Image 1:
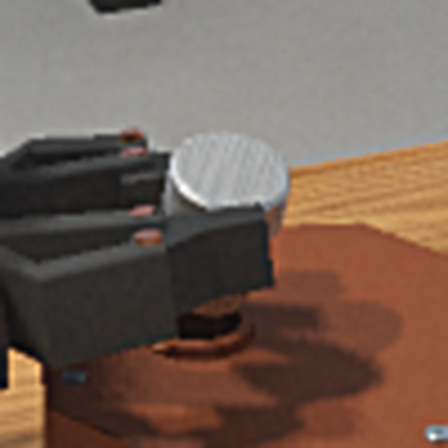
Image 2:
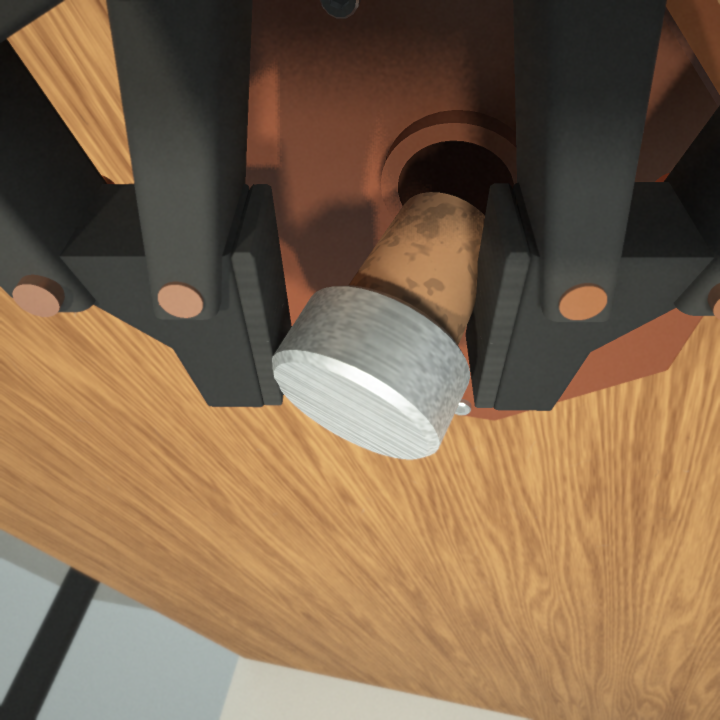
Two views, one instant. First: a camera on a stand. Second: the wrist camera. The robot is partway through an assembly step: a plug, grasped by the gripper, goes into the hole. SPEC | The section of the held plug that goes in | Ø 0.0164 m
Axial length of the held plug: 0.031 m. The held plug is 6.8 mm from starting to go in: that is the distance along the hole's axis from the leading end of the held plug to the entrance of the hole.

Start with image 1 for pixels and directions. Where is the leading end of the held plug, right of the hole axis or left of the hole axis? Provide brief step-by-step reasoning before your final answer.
Leading end at (207,288), hole at (197,319)
Gap along the axis ≈ 6.8 mm
Pushed straight in, it lands at (207,318)
Its miss has a component of 9.8 px right
Scale that way ≈ 5.17 px/mm
Offset = 9.8 / 5.17 = 1.9 mm
Final answer: Right

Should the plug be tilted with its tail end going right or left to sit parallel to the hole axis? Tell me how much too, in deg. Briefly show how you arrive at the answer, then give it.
Leading end at (207,288)
30 mm back along its center line: (231,172)
If it were straight, that would be at (206,149)
The difference has a component of 24.4 px right
At about 5.34 px/mm, that's 24.4 / 5.34 = 4.6 mm
Its tail end leans asin(4.6 / 30) = 9° that way, so its leading end points left
Final answer: 9 deg left

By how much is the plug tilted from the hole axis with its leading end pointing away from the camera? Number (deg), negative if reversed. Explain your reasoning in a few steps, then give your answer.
If it were straight, the plug would be seen about 61° from end-on
It's seen about 48° from end-on
Its tail end leans 61 - 48 = 13° closer to the camera, so its leading end points farther from the camera
Final answer: +13

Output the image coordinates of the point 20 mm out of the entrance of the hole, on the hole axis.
(197,228)

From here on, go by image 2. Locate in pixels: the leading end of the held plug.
(447,233)

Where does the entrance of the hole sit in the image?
(454,192)

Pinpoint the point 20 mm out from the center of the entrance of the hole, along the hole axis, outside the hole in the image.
(434,291)

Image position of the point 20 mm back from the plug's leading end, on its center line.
(387,343)

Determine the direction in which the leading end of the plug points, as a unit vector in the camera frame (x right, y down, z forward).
[0.45, -0.80, 0.39]

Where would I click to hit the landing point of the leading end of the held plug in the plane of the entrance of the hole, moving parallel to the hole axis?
(454,202)
